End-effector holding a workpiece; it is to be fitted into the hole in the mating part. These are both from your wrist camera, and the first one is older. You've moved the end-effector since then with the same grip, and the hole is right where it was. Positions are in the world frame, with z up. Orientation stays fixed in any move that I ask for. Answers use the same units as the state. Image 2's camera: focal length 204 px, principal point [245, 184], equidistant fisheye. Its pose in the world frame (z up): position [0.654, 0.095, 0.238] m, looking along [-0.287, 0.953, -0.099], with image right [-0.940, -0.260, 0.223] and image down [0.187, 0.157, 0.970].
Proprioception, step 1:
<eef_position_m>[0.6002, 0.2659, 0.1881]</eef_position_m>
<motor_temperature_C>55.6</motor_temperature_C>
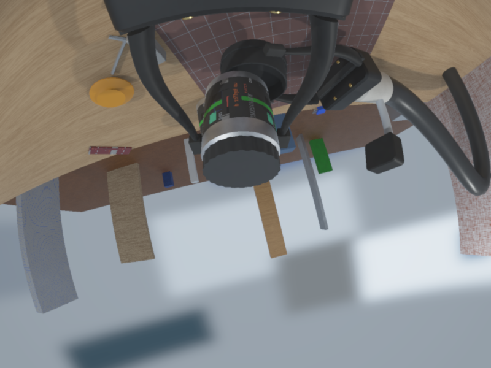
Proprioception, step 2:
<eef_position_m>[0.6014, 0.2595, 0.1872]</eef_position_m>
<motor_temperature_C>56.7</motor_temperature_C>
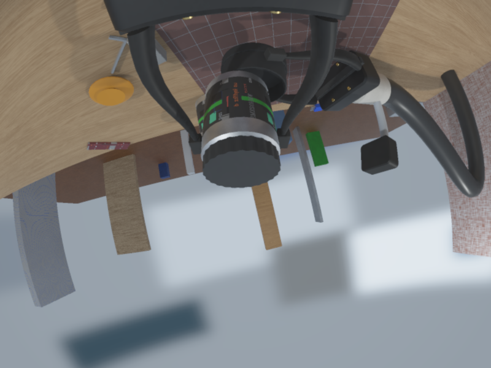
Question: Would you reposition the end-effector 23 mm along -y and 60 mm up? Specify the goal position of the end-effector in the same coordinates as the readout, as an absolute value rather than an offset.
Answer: [0.6014, 0.2365, 0.2472]

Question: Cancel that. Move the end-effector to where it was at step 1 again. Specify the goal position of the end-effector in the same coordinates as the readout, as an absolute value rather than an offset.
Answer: [0.6002, 0.2659, 0.1881]
